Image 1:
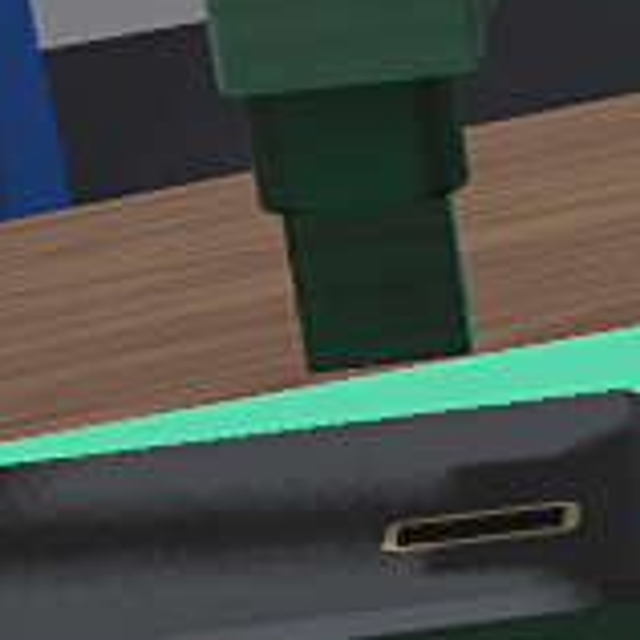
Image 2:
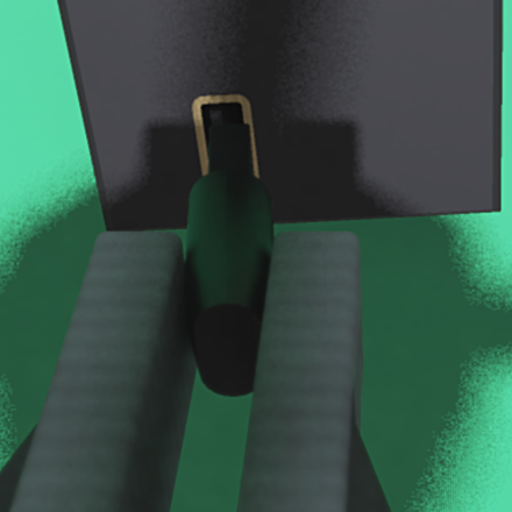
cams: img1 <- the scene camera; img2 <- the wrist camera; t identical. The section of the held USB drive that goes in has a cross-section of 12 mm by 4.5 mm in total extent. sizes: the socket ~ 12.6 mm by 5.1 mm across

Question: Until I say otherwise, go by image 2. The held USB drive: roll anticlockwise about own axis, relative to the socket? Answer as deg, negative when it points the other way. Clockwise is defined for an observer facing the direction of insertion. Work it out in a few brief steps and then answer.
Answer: Across its tip, its midline runs from (214, 170) to (253, 168)
Matched to the socket, that would run from (214, 170) to (253, 167)
So it's rolled about 2° clockwise
=> -2
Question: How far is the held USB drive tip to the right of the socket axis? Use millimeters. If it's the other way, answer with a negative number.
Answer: 1.1
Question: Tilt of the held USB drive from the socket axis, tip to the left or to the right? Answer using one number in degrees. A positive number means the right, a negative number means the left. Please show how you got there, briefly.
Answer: Tip at (234, 169)
30 mm back along its center line: (231, 329)
If it were straight, that would be at (216, 331)
The difference has a component of 14.2 px to the right
At about 10.35 px/mm, that's 14.2 / 10.35 = 1.4 mm
Its back end leans asin(1.4 / 30) = 3° that way, so its tip points to the left
=> -3
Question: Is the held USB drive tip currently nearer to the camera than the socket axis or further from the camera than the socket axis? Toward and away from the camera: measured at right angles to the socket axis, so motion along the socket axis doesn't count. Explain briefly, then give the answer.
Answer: Image 2: tip at (234, 169), socket at (226, 147)
Image 1: tip at (392, 358), socket at (481, 526)
Let g be the gap along the axis, d the offset away from image 2's camera, and s the offset to the right in image 2
s ≈ 1.1 mm
In image 2 it looks 2.4 mm out along the axis: 0.51 g + 0.86 d - 0.01 s = 2.4
In image 1 it looks 13.3 mm out along the axis: 0.95 g - 0.09 d + 0.29 s = 13.3
Solving: g = 13.2 mm, d = -5.0 mm
=> nearer
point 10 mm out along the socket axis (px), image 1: (461, 399)
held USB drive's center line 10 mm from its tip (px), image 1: (370, 225)
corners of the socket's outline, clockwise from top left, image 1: (399, 526), (566, 505), (565, 527), (395, 548)
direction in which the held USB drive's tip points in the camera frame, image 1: [0.10, 0.95, 0.30]
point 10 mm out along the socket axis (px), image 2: (221, 190)
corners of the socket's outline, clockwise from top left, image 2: (199, 103), (241, 101), (252, 189), (212, 191)
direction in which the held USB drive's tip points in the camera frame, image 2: [-0.09, -0.63, 0.77]
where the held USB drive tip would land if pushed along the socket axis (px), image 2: (240, 112)
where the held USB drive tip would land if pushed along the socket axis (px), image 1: (419, 525)
